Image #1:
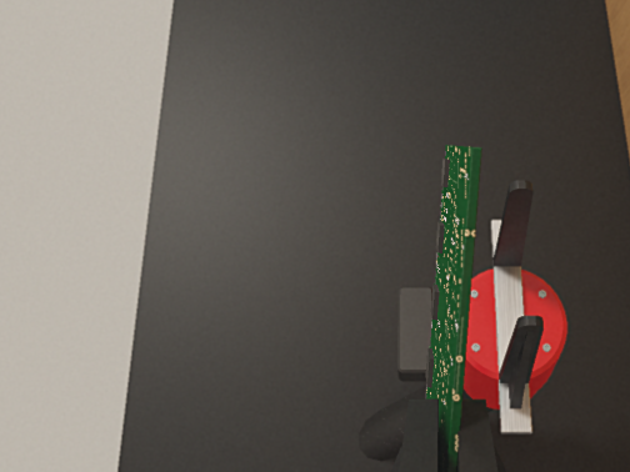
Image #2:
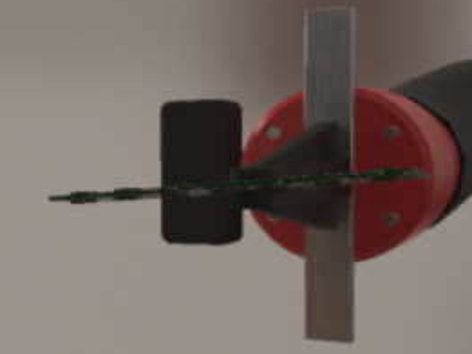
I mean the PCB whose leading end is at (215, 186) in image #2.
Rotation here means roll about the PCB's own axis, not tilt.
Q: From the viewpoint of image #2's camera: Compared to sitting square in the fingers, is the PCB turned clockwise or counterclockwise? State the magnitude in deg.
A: 5.5 degrees counterclockwise

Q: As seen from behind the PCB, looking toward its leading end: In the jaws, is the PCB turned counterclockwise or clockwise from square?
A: Clockwise
